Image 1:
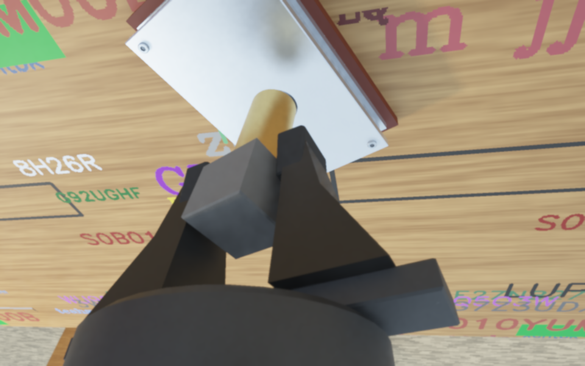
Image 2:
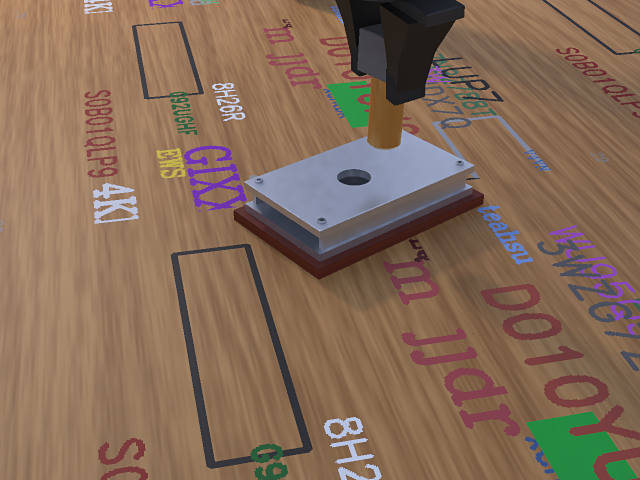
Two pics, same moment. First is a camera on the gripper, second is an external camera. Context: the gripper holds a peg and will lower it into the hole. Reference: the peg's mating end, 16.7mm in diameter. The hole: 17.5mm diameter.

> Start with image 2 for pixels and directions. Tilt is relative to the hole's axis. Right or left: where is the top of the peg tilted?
right
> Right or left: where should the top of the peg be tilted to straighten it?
left
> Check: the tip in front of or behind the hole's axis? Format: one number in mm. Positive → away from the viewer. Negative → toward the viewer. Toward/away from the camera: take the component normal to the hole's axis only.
-0.5
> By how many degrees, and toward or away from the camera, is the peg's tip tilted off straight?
2 degrees, toward the camera.
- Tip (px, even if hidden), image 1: (274, 106)
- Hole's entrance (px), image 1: (277, 107)
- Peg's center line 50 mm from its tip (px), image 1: (243, 207)
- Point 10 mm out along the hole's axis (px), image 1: (274, 121)
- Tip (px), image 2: (383, 144)
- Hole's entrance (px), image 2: (354, 177)
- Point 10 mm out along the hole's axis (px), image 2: (354, 159)
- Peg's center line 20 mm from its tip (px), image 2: (386, 106)
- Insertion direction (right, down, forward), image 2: [0.01, 0.85, 0.53]
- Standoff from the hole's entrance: 19.3 mm
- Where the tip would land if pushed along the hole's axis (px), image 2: (382, 178)
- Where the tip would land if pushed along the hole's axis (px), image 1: (280, 78)
